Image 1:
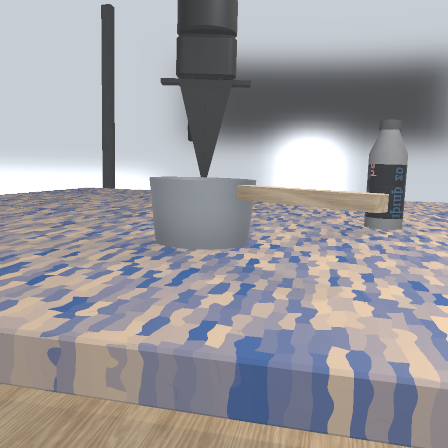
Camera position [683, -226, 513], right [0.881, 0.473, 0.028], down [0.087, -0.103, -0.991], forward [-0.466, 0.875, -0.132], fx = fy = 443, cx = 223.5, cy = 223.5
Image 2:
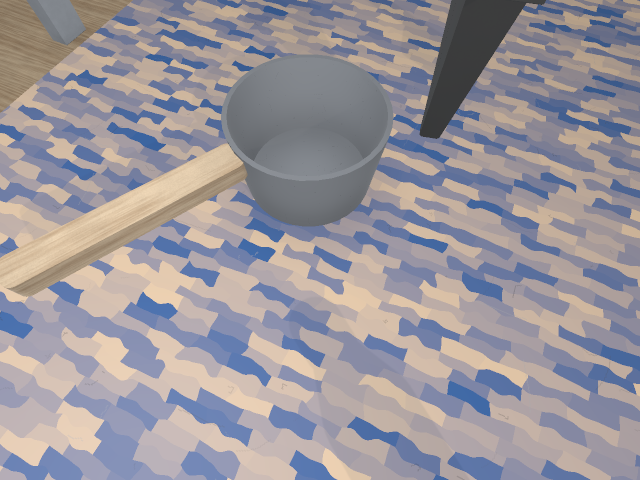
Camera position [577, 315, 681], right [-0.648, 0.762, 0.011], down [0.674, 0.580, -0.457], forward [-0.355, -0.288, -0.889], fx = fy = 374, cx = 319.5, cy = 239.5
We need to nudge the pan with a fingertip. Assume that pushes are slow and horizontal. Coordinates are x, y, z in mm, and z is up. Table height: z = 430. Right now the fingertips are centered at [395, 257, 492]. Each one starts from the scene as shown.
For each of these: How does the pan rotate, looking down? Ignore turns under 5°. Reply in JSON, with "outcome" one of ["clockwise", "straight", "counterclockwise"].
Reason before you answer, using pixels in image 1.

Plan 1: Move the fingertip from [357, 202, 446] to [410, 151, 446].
Center of mass: [209, 215]
Path: [152, 219] to [163, 228]
Looking along the push, its line passes 49 mm right of the center of mass.
Pushing on the right turns it counterclockwise.
Answer: {"outcome": "counterclockwise"}

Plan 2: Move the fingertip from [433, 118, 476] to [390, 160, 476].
Center of mass: [209, 215]
Path: [162, 203] to [153, 198]
Looking along the push, its line passes 57 mm left of the center of mass.
Pushing on the left turns it clockwise.
Answer: {"outcome": "clockwise"}
